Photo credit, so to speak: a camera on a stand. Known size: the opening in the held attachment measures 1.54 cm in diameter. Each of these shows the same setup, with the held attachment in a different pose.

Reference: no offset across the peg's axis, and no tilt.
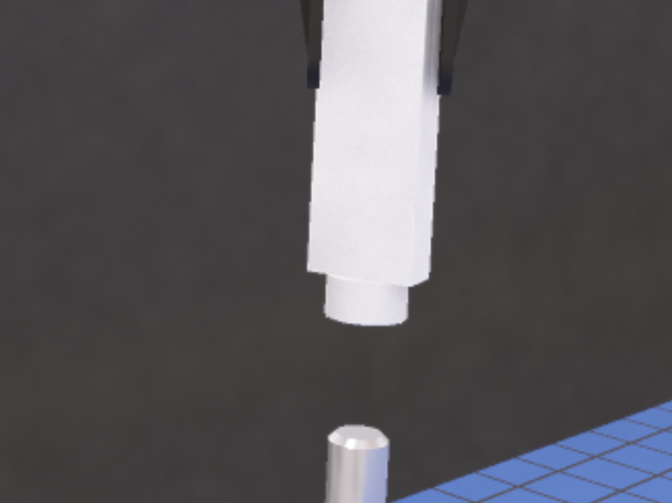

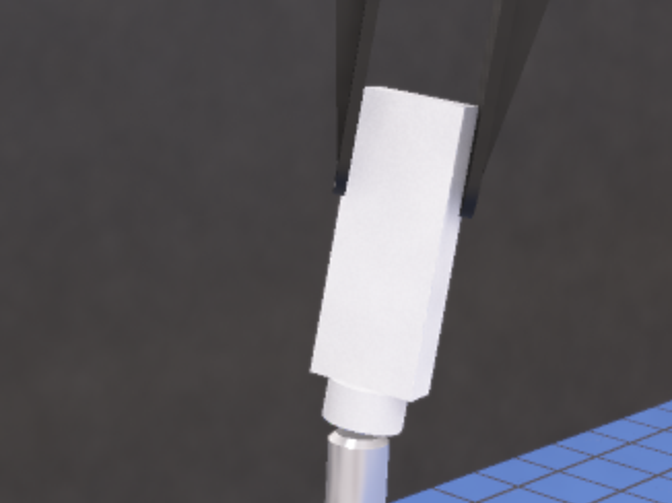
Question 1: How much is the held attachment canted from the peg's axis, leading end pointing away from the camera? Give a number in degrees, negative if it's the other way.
-2

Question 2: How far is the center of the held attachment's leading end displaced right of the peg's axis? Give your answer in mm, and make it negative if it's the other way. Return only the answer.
+0.6

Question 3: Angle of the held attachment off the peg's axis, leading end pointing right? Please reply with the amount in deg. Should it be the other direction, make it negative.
-7

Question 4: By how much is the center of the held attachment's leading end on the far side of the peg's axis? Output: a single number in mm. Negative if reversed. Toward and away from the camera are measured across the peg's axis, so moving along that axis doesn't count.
+2.3

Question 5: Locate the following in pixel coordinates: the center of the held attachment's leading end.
[361, 422]

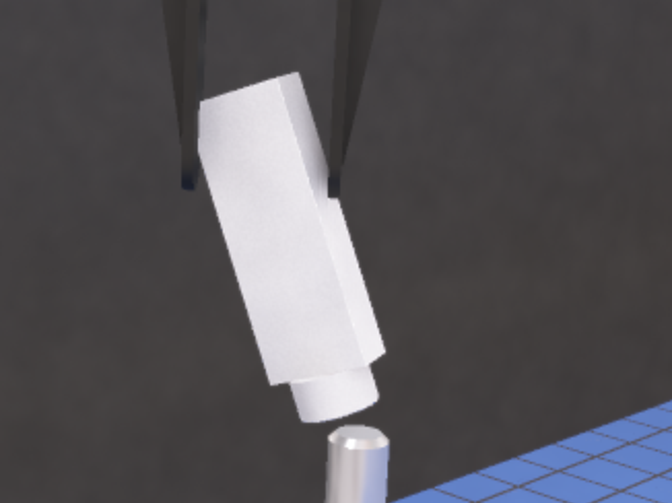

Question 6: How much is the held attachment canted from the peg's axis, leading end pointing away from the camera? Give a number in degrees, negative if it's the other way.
-5

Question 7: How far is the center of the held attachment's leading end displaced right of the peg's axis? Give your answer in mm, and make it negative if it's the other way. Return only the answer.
-4.9

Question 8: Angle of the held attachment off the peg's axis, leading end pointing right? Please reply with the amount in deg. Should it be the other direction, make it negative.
+20

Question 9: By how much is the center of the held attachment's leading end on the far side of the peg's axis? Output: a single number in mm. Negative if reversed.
-1.2

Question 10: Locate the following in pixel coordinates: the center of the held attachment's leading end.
[340, 408]
